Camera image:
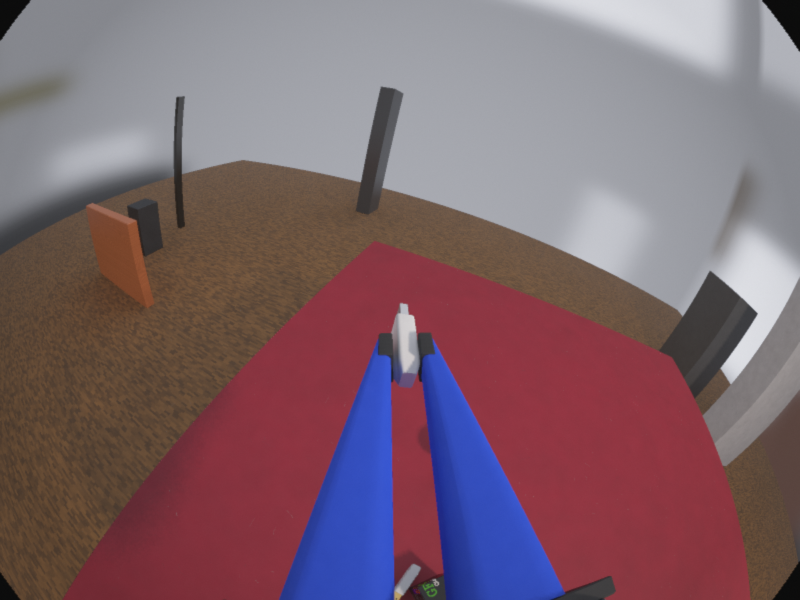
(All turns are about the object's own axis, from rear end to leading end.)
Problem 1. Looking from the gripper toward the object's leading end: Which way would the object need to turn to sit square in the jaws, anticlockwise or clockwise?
anticlockwise
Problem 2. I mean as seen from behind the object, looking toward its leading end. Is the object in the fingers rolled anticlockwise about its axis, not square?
no
